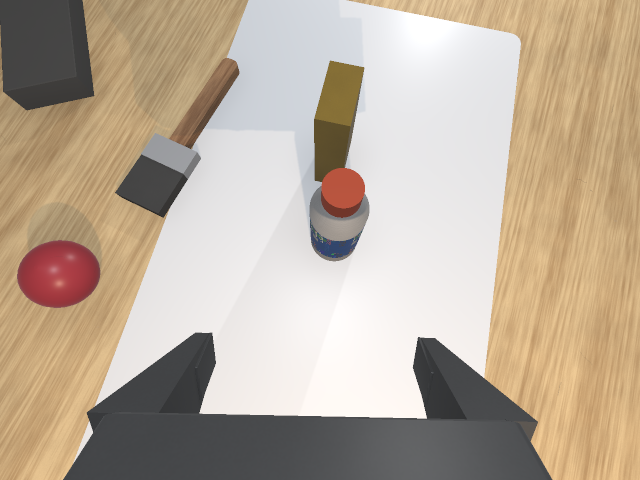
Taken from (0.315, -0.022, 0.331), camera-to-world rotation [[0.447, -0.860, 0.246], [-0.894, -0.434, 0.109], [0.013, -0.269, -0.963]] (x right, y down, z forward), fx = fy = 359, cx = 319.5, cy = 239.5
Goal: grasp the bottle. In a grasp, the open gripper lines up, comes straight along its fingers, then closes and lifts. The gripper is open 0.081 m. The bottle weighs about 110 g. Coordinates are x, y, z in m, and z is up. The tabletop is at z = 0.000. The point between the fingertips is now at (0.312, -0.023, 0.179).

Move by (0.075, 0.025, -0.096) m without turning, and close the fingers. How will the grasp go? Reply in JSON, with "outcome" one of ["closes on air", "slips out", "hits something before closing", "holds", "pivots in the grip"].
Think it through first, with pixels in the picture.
Open fingertips: (274, 232) and (387, 234)
Their height above the table: 0.083 m
Way in: clear.
The fingers overlap it by 0.006 m from their tips.
They meet a corner or a slope.
That's too steep for friction to hold.
Answer: {"outcome": "slips out"}
